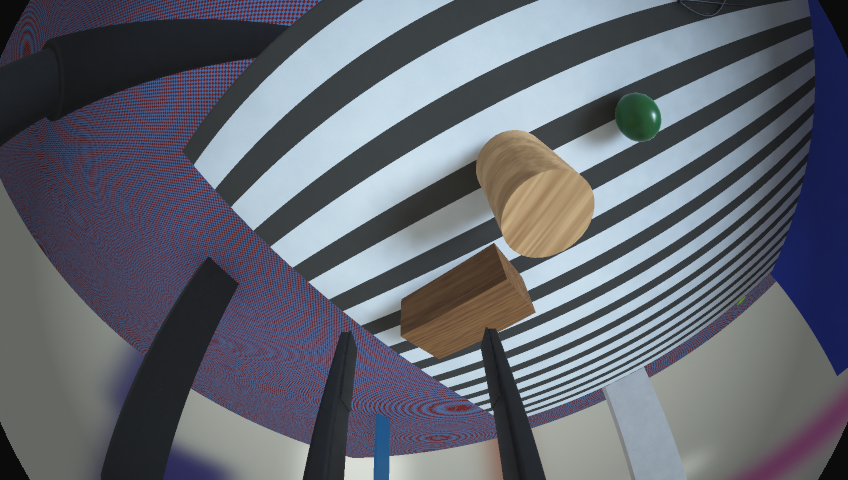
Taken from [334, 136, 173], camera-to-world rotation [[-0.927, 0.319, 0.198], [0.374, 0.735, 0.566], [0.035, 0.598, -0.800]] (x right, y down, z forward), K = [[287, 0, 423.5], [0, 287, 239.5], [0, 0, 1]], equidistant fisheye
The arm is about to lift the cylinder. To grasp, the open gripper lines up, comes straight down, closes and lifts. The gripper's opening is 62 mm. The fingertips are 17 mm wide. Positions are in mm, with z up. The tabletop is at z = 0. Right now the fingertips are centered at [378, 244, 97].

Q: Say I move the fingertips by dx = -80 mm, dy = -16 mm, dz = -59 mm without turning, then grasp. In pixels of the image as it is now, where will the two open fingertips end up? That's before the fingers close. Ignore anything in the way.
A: [484, 195] and [581, 197]

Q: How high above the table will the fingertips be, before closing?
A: 38 mm

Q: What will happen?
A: It's held firmly, and lifts cleanly.
